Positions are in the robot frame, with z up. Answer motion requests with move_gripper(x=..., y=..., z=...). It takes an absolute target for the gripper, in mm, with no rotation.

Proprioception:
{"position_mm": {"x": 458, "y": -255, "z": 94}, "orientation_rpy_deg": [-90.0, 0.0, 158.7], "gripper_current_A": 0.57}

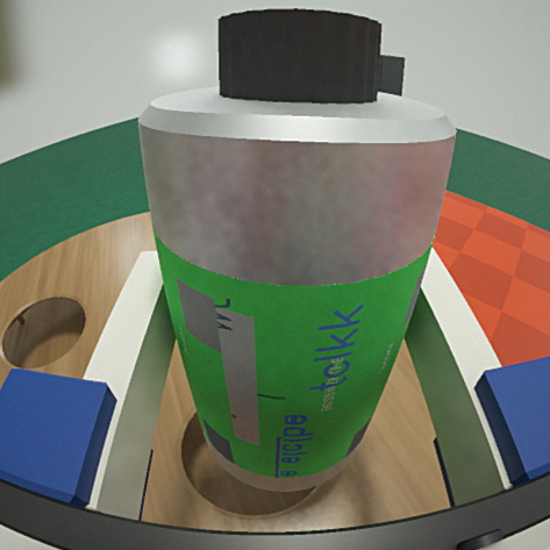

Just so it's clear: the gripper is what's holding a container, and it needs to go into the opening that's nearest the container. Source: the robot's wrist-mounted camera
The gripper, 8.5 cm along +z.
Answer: move_gripper(x=458, y=-255, z=179)
